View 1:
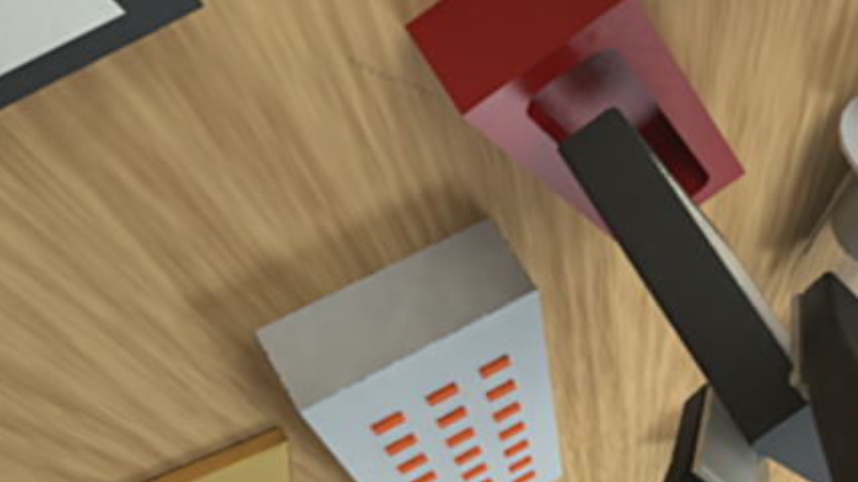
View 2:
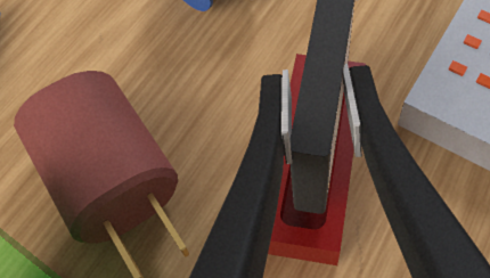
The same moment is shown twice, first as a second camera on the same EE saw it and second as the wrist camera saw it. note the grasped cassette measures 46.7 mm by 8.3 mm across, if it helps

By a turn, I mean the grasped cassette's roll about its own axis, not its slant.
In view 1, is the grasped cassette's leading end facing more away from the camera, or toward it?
away

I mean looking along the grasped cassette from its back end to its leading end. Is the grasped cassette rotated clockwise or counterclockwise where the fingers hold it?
clockwise

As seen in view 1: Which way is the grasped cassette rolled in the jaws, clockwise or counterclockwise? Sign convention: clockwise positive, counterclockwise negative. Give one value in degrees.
14
